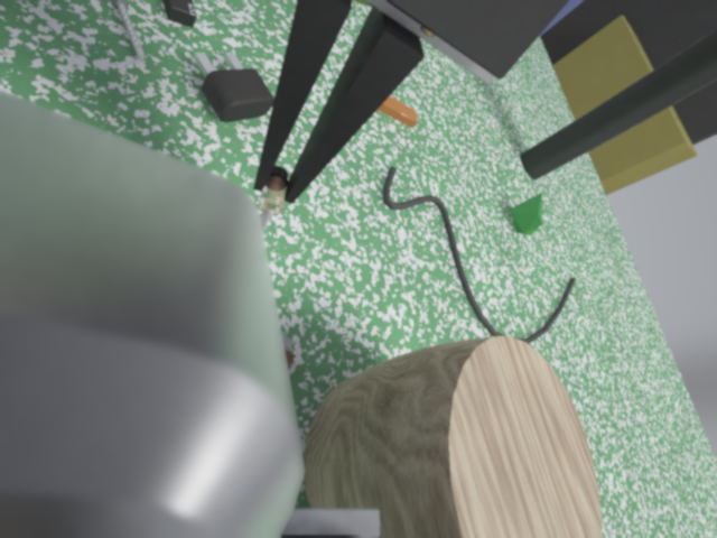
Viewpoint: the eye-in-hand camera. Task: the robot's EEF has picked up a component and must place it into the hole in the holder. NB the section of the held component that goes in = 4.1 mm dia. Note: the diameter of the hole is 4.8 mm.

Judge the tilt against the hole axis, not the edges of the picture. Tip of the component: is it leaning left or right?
Right.
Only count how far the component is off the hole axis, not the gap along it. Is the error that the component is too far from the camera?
No
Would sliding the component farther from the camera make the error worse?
No
